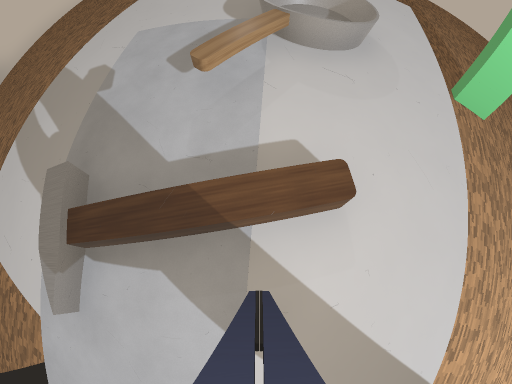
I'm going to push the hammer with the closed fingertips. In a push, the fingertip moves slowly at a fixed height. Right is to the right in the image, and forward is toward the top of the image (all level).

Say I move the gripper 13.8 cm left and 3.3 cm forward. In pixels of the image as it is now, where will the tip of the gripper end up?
[79, 229]

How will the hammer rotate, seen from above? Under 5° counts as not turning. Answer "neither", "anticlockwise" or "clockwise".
anticlockwise
